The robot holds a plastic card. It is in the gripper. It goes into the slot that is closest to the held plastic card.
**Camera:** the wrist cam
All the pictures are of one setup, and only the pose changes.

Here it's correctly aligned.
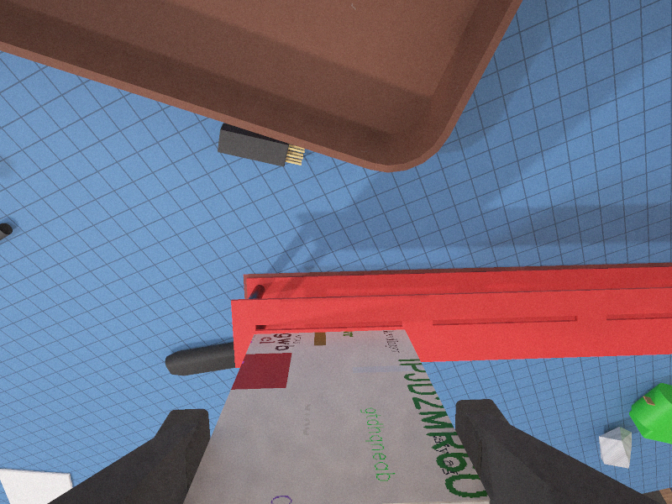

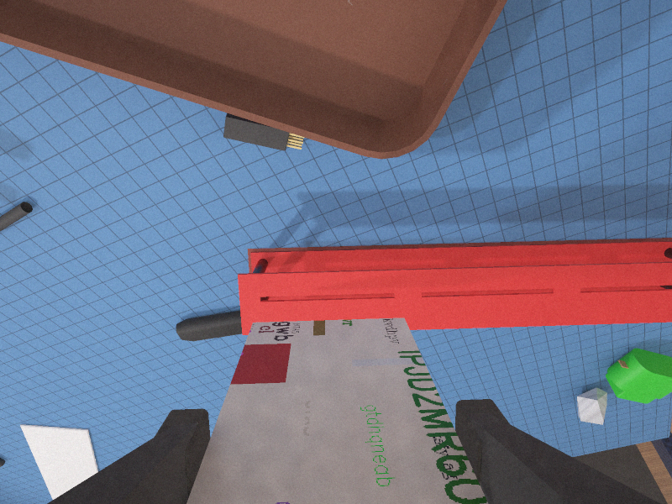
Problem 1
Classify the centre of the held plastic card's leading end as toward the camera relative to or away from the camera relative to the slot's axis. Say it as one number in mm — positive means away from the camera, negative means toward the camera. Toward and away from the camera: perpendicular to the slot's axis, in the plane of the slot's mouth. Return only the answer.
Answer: -1
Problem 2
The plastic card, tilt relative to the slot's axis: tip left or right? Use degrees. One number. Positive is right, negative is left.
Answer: 0
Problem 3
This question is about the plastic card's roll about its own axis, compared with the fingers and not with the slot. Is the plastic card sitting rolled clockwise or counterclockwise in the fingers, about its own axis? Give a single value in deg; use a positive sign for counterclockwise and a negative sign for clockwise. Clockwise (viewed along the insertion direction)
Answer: 0
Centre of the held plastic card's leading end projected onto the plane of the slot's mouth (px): (328, 296)

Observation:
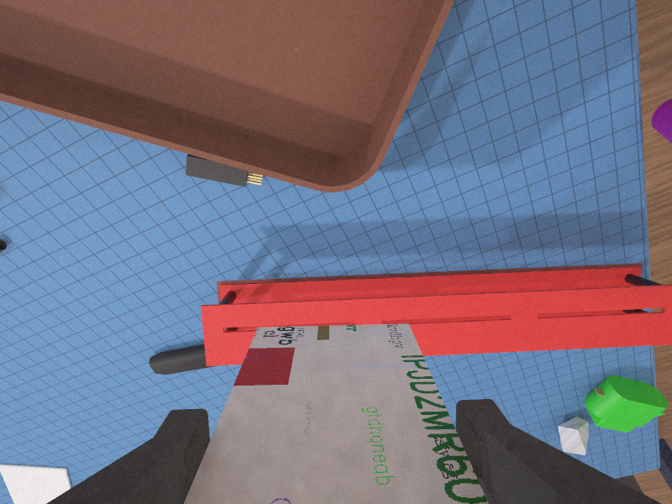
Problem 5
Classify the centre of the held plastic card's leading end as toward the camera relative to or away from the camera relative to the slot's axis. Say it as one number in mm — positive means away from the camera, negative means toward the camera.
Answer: -12
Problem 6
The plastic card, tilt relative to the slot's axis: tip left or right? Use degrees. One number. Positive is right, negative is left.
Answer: 1
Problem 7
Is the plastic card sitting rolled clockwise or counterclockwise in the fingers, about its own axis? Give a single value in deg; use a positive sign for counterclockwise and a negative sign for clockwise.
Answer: 0
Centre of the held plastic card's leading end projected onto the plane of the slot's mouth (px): (331, 303)

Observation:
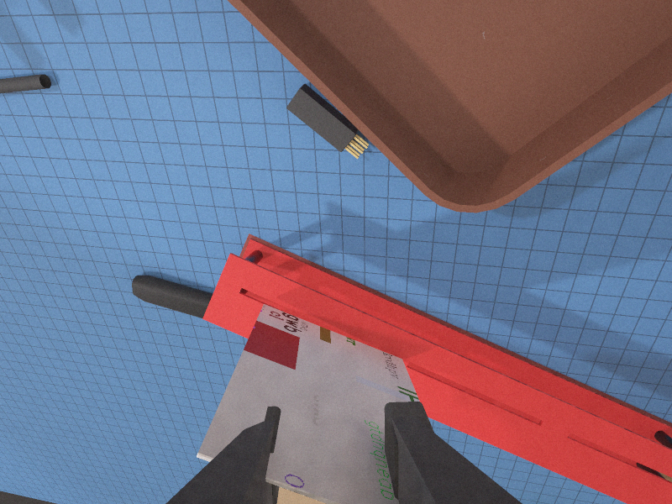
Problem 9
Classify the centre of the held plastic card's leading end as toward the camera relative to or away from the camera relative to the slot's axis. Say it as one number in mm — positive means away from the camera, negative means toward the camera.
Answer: 2
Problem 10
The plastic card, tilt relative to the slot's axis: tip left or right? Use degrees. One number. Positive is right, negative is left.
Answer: -3
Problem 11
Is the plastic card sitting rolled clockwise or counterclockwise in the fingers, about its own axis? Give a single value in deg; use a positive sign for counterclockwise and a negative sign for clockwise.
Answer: -24
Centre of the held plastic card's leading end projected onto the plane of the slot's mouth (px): (333, 331)

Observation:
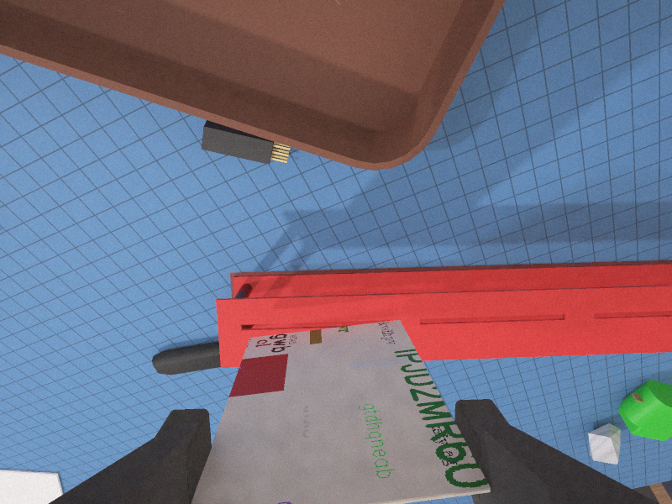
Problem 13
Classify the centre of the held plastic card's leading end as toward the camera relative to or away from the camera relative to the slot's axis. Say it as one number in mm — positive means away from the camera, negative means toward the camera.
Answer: 0
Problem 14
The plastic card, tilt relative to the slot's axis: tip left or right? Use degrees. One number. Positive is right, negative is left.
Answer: -1
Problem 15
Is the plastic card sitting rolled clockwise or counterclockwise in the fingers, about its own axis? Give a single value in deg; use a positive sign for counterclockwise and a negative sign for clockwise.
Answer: 5
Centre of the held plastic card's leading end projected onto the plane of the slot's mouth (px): (325, 323)

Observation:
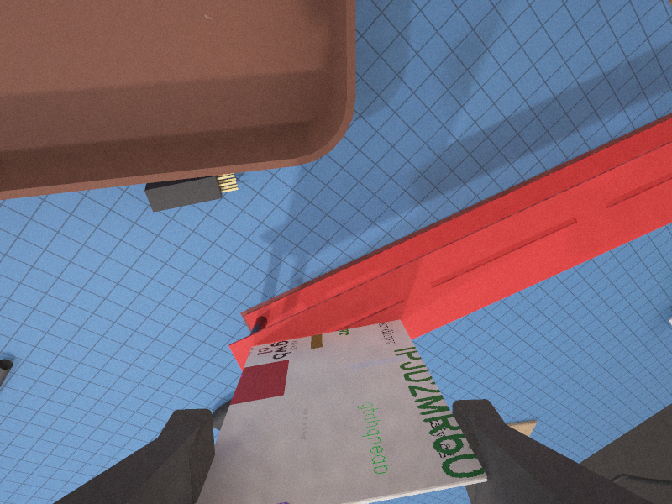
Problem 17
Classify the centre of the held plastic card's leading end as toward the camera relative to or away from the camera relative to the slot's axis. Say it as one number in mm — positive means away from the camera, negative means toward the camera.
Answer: 1
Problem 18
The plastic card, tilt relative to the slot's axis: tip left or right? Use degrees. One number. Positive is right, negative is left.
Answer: 0
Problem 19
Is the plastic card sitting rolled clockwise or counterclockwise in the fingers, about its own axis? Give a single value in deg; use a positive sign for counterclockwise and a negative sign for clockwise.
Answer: 9
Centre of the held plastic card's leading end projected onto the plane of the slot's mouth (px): (326, 333)

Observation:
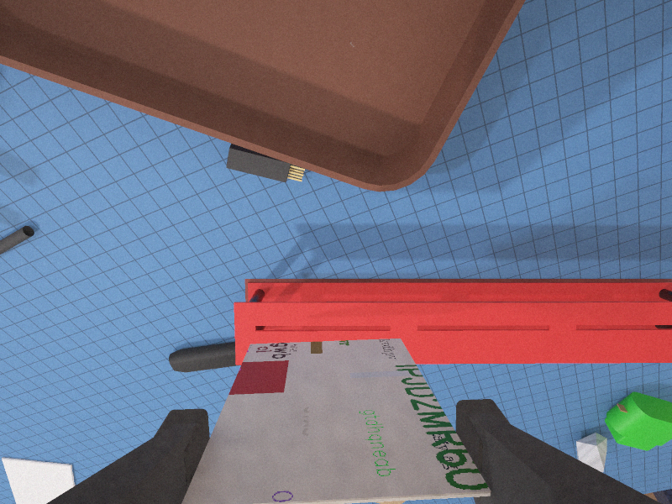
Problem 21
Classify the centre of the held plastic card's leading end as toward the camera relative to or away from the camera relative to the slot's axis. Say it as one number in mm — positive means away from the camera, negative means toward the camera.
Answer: -3
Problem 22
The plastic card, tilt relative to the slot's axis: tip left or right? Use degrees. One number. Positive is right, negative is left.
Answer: -1
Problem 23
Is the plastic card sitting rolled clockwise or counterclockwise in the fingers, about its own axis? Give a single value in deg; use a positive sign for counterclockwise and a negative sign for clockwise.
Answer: 0
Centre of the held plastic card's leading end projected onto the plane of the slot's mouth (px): (325, 321)

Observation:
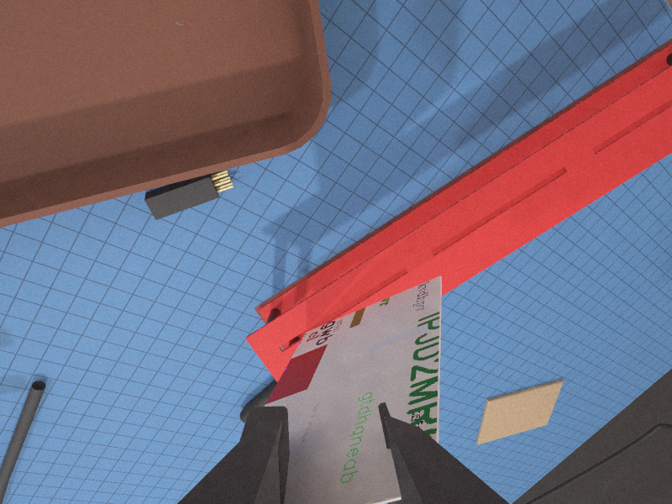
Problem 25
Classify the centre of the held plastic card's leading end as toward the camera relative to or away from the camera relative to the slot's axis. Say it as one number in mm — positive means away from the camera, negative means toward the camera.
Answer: -2
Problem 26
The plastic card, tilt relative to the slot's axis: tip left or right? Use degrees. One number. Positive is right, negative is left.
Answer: 16
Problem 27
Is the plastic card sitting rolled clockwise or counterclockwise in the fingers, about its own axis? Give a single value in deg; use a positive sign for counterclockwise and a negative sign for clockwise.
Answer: 29
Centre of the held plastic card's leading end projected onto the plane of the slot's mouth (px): (367, 299)
